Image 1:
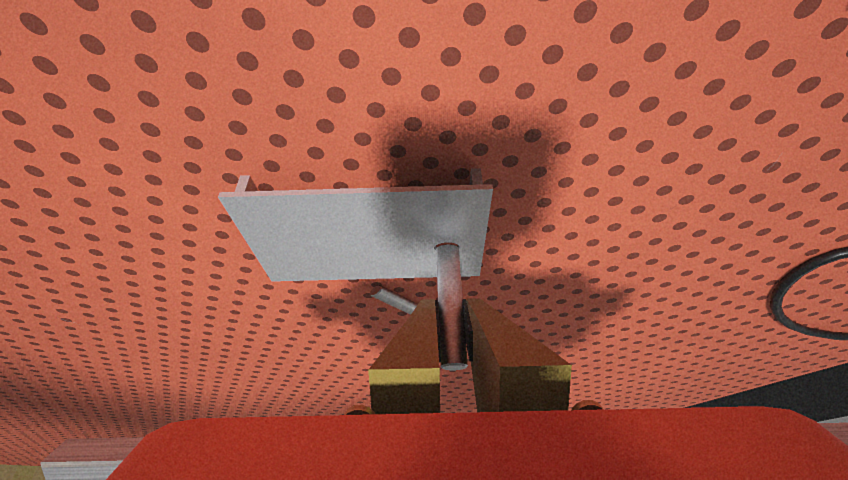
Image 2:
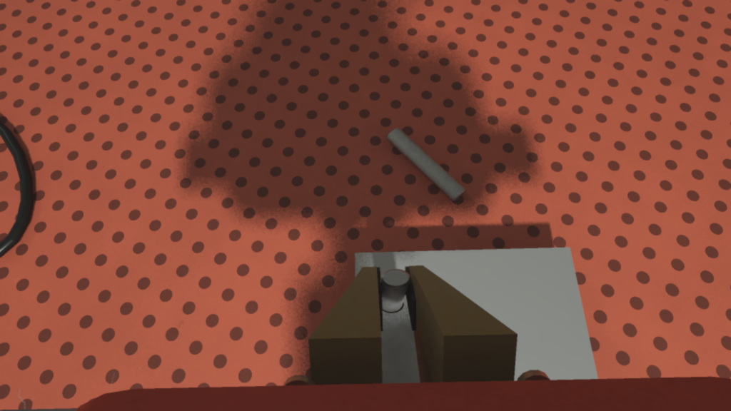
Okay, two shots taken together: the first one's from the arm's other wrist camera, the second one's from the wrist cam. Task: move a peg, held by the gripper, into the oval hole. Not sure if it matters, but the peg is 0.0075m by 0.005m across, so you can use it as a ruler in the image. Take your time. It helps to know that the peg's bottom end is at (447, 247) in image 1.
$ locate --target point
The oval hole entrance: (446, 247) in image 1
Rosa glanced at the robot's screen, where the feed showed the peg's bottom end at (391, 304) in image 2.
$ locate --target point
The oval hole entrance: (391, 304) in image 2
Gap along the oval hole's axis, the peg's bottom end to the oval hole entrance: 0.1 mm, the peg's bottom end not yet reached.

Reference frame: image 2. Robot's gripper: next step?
It's lined up and straight, so push it straight in.
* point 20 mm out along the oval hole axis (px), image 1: (449, 301)
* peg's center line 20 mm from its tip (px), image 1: (450, 301)
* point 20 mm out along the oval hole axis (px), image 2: (393, 293)
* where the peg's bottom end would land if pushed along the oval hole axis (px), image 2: (391, 304)
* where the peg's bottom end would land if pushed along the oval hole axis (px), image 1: (447, 247)
